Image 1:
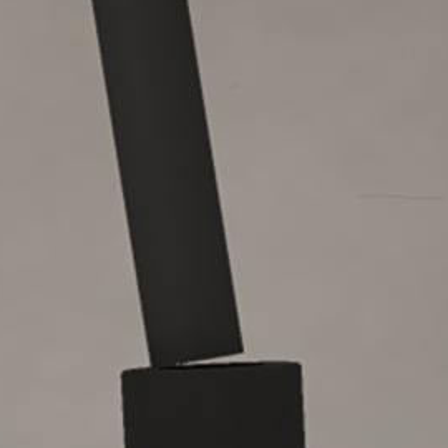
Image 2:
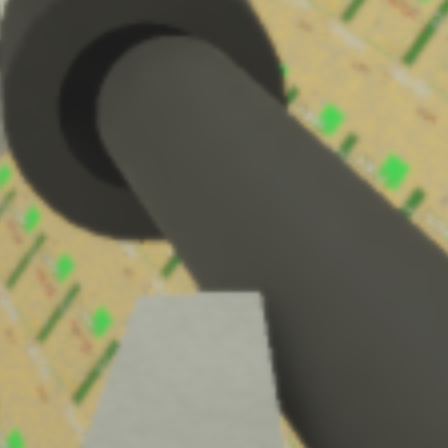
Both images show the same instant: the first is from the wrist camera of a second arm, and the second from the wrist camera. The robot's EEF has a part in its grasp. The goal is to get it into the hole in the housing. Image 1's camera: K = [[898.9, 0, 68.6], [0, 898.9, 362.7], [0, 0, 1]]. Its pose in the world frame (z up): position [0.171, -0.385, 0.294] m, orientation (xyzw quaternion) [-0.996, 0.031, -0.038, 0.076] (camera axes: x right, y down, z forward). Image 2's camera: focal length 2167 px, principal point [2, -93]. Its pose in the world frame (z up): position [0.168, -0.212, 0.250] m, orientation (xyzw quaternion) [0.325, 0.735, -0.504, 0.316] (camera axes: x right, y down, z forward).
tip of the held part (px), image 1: [197, 360]
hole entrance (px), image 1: [209, 366]
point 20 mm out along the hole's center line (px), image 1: [202, 209]
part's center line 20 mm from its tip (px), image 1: [172, 207]
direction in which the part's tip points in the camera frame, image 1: [0.16, 0.99, 0.01]
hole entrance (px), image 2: [145, 107]
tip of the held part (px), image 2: [173, 111]
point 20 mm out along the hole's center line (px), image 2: [167, 183]
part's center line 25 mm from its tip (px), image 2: [238, 186]
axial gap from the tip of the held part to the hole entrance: 0.8 mm
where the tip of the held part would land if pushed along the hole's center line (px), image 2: [172, 108]
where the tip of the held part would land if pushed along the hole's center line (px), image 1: [197, 366]
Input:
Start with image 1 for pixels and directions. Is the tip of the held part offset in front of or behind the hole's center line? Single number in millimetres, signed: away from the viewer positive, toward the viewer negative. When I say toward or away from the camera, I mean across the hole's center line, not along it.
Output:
1.5
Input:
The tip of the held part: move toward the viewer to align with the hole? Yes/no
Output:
yes
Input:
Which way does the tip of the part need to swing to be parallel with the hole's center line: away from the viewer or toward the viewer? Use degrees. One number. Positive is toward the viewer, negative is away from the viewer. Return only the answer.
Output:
0
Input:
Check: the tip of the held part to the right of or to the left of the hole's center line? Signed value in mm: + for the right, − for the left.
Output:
-1.6
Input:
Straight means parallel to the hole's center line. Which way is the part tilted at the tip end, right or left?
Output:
Right
